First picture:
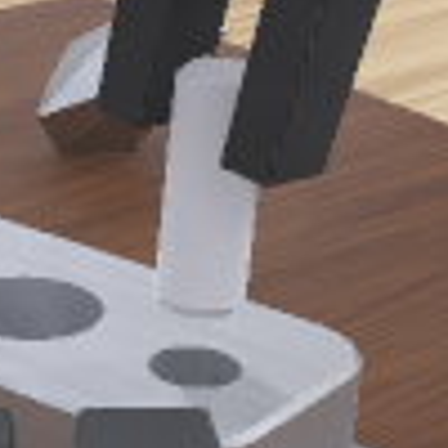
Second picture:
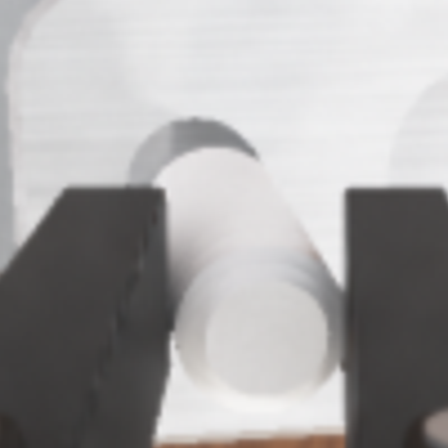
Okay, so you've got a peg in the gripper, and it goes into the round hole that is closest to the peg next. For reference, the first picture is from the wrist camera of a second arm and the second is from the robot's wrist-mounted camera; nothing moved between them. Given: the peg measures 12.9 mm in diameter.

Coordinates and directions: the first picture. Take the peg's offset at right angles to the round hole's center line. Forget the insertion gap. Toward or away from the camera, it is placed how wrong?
Too far away from the camera

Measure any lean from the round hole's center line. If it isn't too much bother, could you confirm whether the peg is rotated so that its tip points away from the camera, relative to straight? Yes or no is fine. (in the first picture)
No

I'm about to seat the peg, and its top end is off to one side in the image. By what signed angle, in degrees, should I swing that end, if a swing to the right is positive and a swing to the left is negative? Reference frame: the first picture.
-2°

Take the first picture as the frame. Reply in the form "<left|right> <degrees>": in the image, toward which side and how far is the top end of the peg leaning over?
right 2

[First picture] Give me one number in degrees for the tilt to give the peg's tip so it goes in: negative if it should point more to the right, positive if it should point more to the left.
-2°
